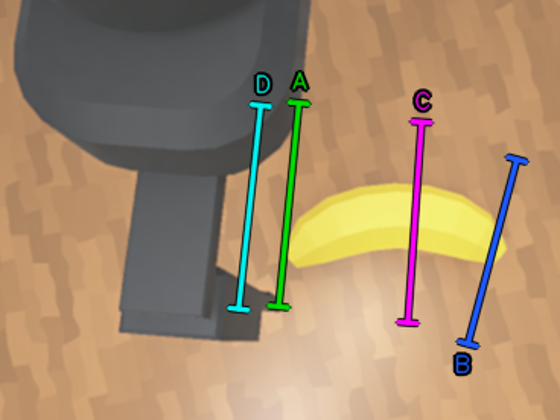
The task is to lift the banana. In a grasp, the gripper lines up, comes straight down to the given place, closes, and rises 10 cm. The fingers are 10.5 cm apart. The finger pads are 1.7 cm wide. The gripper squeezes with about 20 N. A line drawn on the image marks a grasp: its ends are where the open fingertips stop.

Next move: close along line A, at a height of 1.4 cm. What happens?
It slips out as the fingers close.
